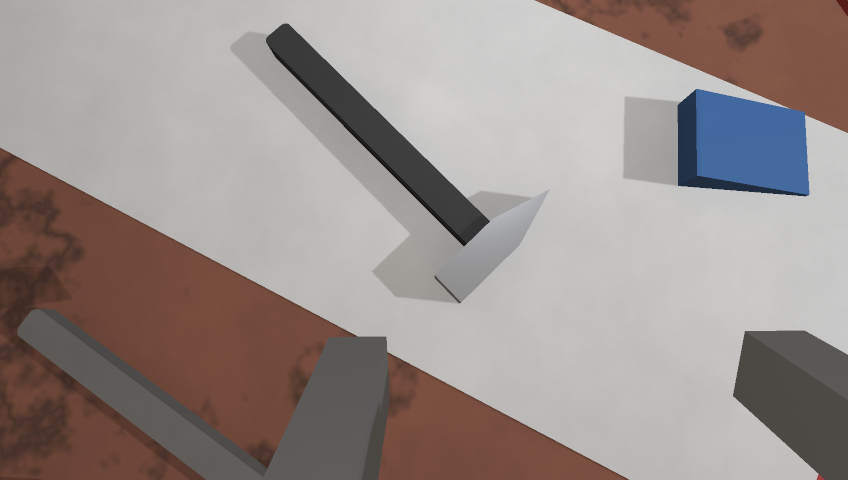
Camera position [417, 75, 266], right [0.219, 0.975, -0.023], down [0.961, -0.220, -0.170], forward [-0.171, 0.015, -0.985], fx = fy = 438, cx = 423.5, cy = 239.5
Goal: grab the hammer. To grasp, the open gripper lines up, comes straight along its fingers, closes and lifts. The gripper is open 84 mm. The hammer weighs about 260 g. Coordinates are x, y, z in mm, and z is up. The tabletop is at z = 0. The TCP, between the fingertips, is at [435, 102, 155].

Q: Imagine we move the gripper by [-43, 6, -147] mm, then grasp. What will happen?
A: It's held firmly, and lifts cleanly.

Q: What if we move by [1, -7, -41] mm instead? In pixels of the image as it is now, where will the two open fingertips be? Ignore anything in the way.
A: [380, 359] and [631, 356]

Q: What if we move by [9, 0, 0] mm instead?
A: [396, 403] and [748, 399]
